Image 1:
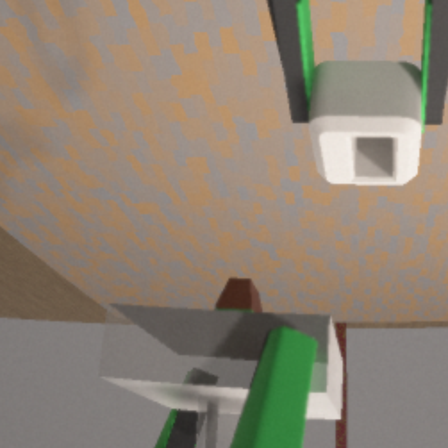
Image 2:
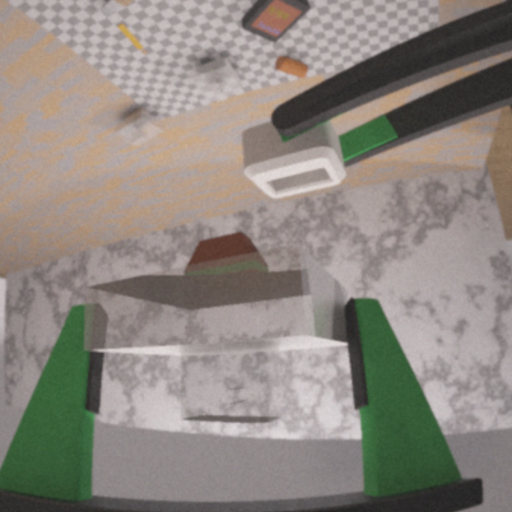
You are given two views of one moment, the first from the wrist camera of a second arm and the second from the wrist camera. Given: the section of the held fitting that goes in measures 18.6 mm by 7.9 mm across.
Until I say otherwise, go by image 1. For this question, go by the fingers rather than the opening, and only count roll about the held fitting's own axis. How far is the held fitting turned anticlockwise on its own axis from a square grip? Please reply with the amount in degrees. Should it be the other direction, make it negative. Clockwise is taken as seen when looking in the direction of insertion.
28

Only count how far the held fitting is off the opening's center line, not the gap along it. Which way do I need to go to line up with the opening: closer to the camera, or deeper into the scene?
Closer to the camera.

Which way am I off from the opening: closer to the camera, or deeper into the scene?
Deeper into the scene.

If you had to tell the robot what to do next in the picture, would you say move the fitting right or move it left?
I'd say move it right.

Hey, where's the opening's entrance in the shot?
(372, 160)

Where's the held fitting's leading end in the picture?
(244, 285)

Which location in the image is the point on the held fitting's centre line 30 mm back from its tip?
(233, 419)

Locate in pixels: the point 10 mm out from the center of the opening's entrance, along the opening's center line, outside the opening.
(371, 202)

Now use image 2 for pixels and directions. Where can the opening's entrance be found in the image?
(298, 181)

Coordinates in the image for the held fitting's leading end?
(224, 238)

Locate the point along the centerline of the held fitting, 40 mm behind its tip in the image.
(230, 407)

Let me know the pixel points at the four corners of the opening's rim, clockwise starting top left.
(265, 183), (324, 168), (331, 180), (275, 193)

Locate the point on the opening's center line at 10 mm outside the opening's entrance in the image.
(302, 210)

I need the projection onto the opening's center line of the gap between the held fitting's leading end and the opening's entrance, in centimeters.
2.56 cm

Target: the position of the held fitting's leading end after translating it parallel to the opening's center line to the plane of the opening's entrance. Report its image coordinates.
(220, 150)

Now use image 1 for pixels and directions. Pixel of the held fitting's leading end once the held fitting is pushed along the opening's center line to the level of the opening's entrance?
(255, 182)

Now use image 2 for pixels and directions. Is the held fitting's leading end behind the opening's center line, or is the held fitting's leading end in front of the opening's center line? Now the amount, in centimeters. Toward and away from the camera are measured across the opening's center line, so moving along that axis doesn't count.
In front, 2.19 cm
